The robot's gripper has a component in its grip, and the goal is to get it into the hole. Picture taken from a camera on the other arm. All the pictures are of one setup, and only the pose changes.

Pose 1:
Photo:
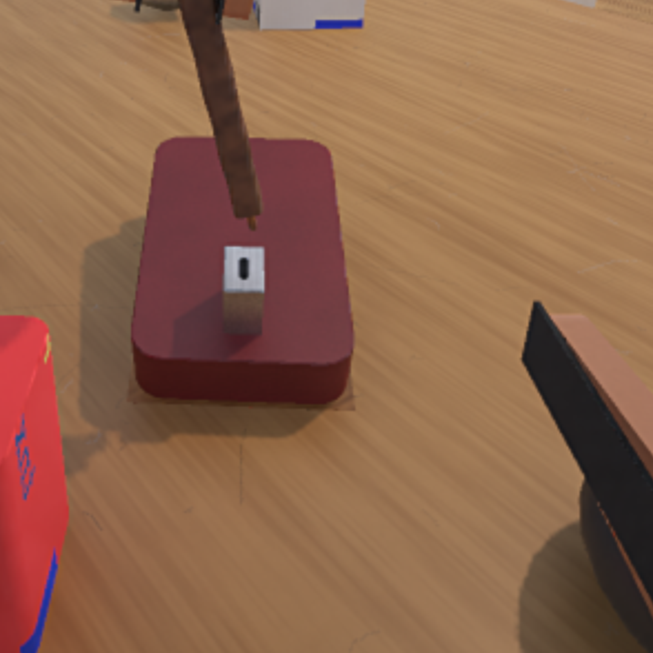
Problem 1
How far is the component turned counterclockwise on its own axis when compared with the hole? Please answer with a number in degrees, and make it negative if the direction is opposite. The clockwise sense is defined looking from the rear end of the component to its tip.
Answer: 5.1

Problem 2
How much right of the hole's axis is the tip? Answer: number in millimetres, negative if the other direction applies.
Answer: 1.5
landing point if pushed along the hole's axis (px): (251, 258)

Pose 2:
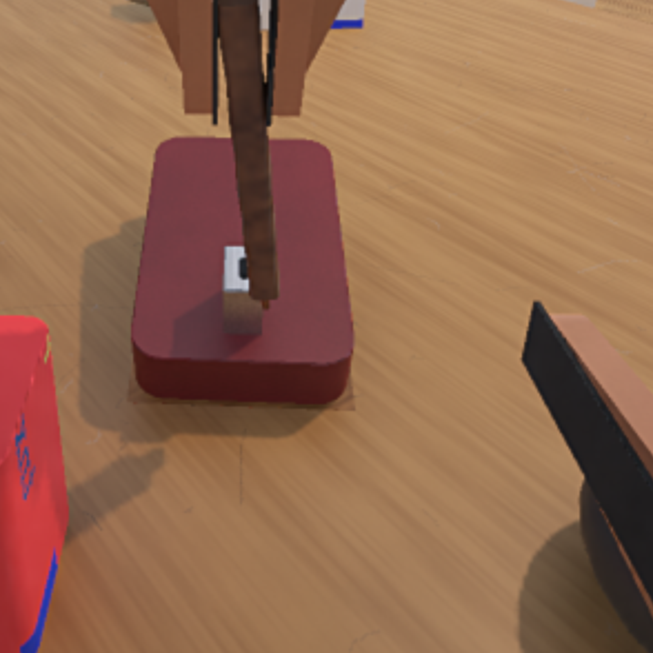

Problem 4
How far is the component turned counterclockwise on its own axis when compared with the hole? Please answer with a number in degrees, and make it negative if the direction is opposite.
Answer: 0.0

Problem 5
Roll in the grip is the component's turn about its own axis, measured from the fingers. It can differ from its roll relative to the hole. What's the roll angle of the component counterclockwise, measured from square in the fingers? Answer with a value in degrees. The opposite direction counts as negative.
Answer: 0.2

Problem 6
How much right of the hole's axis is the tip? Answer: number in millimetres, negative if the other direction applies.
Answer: 5.1
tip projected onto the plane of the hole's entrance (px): (266, 301)

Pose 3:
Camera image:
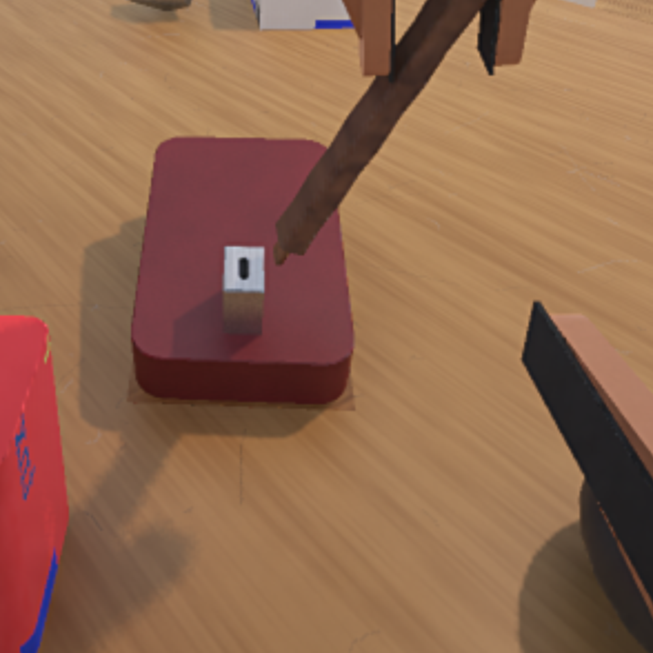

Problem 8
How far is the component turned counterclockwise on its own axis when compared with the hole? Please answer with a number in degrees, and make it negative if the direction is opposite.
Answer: 4.7

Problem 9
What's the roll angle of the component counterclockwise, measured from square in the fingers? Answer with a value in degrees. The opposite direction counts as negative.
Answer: 6.0

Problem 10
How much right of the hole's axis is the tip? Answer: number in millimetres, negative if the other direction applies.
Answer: 7.0
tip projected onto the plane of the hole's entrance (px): (276, 259)

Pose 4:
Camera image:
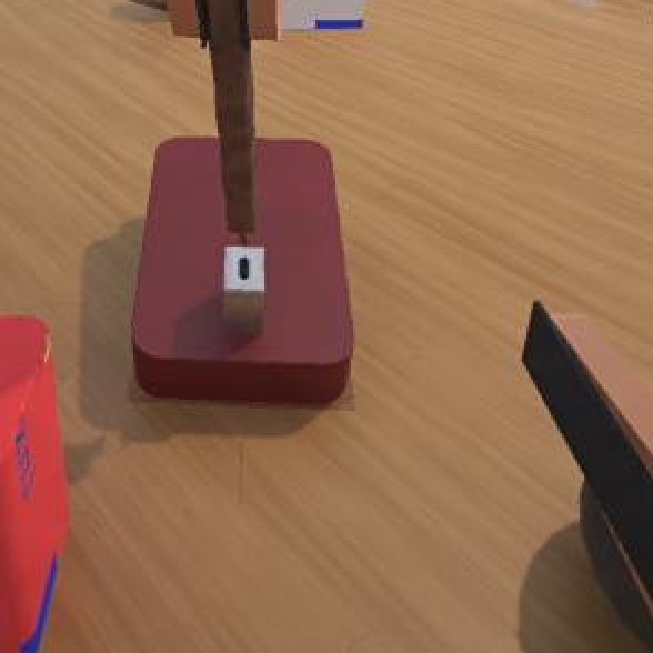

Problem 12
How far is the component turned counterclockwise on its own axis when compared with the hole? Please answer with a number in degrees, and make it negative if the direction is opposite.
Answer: -7.6

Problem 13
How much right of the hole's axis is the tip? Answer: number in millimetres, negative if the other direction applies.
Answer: 0.0
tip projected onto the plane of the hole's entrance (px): (243, 267)

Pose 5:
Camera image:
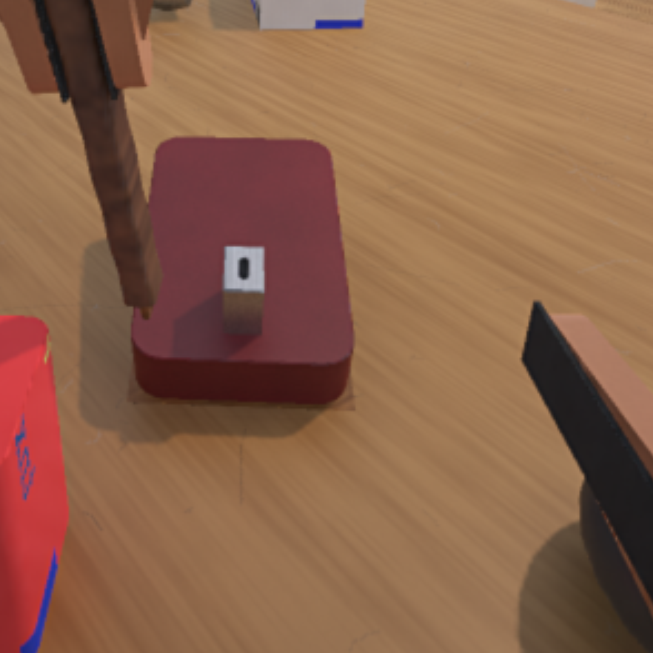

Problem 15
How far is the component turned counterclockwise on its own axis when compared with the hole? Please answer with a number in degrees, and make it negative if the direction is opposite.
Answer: -6.8

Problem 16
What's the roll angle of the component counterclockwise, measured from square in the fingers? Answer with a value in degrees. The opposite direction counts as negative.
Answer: -6.6

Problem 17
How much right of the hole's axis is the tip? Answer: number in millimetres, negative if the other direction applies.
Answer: -19.5
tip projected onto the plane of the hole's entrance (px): (151, 342)

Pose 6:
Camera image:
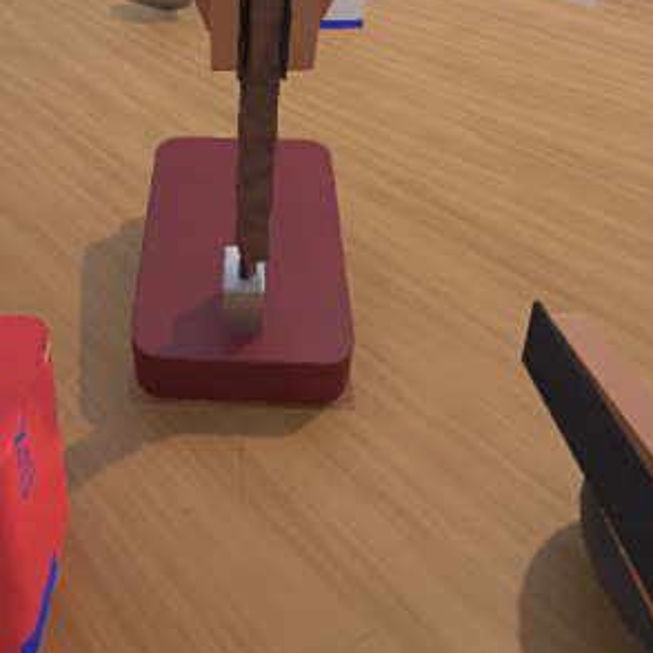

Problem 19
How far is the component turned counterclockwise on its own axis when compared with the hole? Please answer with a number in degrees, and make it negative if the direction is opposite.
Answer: 12.8

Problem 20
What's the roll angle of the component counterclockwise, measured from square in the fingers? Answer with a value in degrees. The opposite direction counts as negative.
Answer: 9.8

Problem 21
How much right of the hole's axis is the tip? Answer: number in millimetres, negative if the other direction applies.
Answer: 1.5
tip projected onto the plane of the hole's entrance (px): (250, 267)

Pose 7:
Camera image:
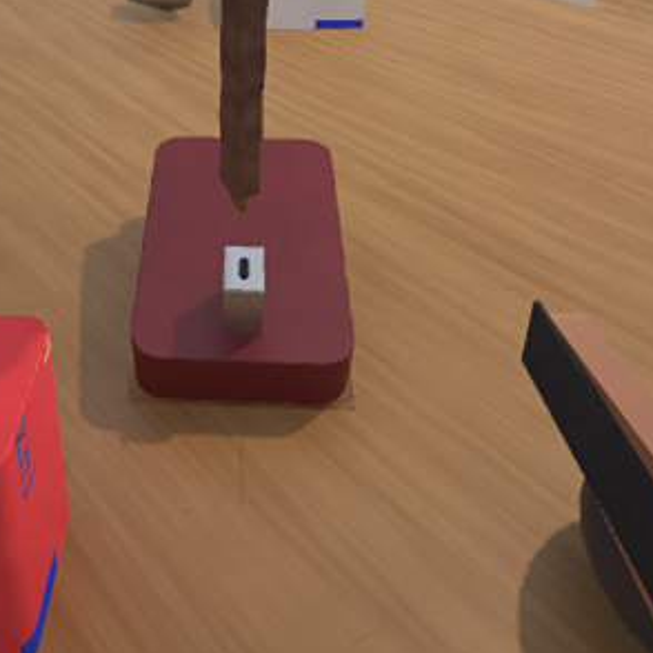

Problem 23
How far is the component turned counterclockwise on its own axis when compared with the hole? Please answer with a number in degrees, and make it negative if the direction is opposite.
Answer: 24.3

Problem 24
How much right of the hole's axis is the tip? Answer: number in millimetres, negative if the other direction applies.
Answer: -1.5
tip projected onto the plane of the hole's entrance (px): (237, 265)

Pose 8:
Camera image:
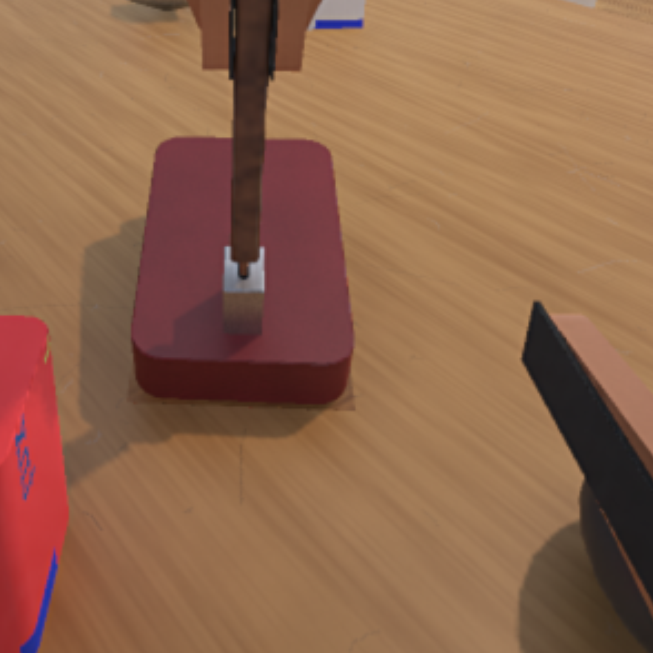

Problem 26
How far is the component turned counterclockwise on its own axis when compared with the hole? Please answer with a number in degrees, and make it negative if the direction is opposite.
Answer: 0.0

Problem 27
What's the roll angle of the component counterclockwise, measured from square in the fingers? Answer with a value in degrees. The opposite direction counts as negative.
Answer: 0.0

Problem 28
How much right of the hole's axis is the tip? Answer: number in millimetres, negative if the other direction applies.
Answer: 0.0
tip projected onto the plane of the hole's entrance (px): (243, 267)
